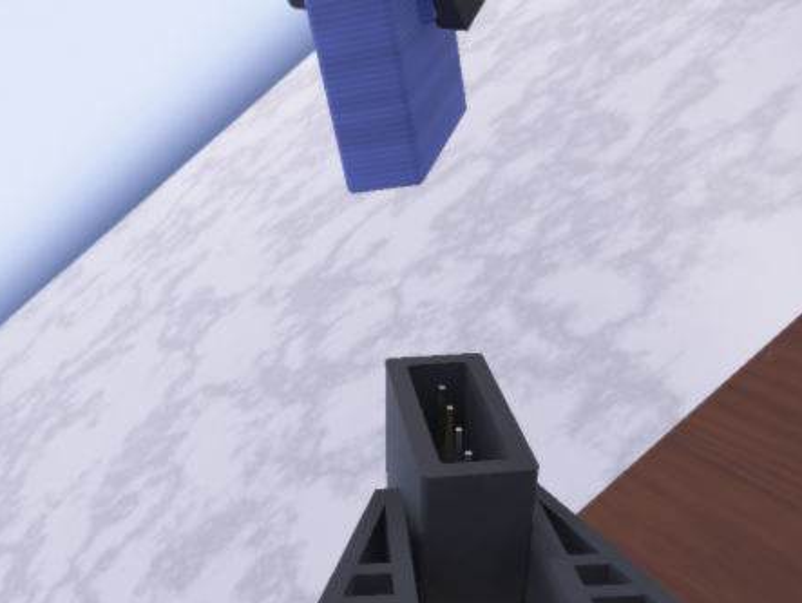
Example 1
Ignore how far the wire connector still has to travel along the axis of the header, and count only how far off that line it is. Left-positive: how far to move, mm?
-5.9 mm
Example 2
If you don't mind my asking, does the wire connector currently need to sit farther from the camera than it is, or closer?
closer
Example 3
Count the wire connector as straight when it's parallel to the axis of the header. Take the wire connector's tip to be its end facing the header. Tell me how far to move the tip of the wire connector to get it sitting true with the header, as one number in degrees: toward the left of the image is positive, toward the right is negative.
11°
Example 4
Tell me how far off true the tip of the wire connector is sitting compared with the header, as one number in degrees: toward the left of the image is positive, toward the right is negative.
-11°
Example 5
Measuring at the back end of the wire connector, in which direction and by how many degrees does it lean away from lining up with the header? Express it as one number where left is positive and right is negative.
+11°
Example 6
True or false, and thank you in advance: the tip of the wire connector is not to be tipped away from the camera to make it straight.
True
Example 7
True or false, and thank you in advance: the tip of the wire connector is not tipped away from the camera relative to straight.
False
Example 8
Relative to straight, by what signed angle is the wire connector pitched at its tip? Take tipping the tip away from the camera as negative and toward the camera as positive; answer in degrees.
-2°
